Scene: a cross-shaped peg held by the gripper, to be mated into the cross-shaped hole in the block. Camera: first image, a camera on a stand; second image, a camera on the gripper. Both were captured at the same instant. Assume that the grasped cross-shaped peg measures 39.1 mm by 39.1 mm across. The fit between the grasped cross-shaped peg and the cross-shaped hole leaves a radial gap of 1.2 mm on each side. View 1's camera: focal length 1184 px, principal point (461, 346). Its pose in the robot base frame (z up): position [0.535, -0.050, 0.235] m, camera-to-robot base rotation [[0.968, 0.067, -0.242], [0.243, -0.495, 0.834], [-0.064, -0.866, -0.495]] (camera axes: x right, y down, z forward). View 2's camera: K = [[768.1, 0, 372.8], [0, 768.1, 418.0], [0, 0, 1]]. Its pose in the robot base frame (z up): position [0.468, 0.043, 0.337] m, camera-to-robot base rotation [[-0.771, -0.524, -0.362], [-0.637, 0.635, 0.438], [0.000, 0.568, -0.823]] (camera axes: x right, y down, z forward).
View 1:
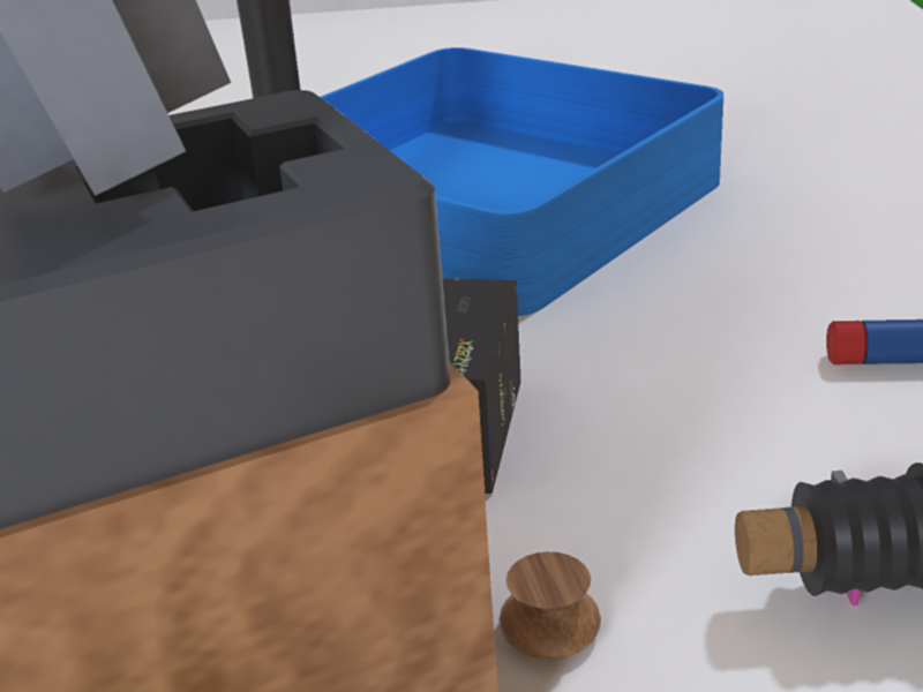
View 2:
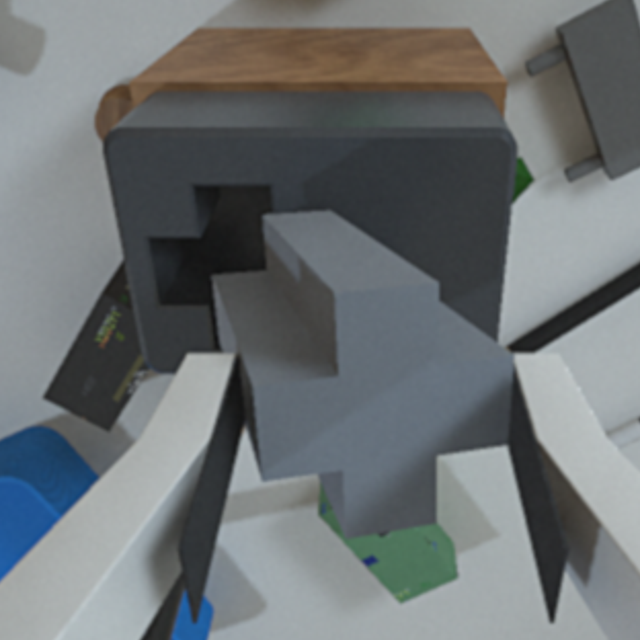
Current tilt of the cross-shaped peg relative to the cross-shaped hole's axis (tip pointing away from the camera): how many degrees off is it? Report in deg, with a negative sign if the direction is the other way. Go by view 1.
+14
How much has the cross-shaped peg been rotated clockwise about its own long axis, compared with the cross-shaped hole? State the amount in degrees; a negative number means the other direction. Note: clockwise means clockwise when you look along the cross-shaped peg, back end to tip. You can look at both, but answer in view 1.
0
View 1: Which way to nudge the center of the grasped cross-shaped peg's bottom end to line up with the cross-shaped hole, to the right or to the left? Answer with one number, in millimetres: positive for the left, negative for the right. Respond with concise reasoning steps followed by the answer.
Tip at (107, 115), cross-shaped hole at (214, 156)
Gap along the axis ≈ 9.7 mm
Pushed straight in, it lands at (120, 172)
Its miss has a component of 95.0 px to the left
Scale that way ≈ 6.13 px/mm
Offset = 95.0 / 6.13 = 15.5 mm
=> -15.5
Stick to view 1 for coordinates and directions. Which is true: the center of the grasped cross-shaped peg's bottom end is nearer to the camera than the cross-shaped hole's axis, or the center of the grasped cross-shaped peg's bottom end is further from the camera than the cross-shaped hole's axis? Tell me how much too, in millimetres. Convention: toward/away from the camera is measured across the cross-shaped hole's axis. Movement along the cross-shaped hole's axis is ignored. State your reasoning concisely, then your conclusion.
View 1: tip at (107, 115), cross-shaped hole at (214, 156)
View 2: tip at (302, 300), cross-shaped hole at (240, 273)
Let g be the gap along the axis, d the offset away from view 1's camera, and s the offset to the right in view 1
s ≈ -15.5 mm
In view 1 it looks 8.8 mm out along the axis: 0.94 g + 0.33 d + 0.01 s = 8.8
In view 2 it looks 0.7 mm out along the axis: 0.43 g + 0.88 d + 0.21 s = 0.7
Solving: g = 9.6 mm, d = -0.2 mm
=> 0.2 mm nearer
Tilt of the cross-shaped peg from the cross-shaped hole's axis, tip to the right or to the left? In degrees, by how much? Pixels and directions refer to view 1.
13 degrees right
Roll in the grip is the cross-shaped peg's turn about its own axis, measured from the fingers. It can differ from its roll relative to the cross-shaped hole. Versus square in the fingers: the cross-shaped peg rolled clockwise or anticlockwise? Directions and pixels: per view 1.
Anticlockwise
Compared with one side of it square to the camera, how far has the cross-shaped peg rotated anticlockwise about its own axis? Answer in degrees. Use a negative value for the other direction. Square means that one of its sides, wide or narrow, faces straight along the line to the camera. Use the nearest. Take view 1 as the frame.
+1
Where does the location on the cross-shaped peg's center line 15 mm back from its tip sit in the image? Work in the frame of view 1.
(65, 36)
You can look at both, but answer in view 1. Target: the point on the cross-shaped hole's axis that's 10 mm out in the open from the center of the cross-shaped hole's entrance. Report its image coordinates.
(203, 99)
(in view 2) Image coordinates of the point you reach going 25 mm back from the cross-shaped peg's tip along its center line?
(325, 330)
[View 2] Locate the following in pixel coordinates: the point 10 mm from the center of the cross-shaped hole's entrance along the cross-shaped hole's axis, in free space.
(234, 292)
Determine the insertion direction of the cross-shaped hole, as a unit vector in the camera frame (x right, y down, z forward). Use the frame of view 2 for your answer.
[0.00, -0.57, 0.82]
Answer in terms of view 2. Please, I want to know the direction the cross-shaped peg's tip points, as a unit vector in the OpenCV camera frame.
[-0.27, -0.38, 0.89]
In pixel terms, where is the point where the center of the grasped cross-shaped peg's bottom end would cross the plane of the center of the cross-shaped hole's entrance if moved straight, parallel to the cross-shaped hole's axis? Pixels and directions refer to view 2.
(305, 282)
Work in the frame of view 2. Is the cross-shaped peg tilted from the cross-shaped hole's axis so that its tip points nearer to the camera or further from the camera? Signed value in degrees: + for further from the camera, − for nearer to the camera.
+15
